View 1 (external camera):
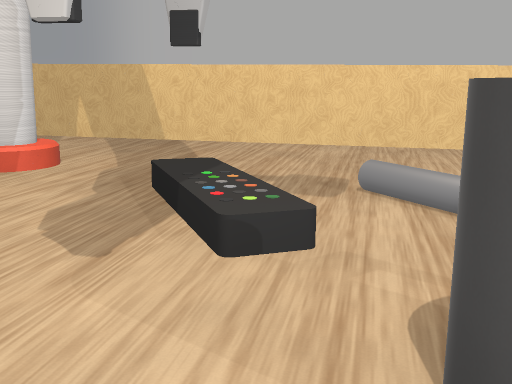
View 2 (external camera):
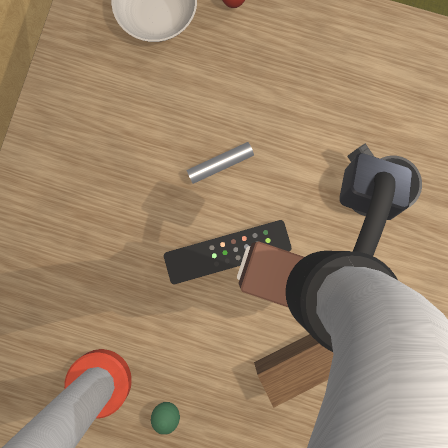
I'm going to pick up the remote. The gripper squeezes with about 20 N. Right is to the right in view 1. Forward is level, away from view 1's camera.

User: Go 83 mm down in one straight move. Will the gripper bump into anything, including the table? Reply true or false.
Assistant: true
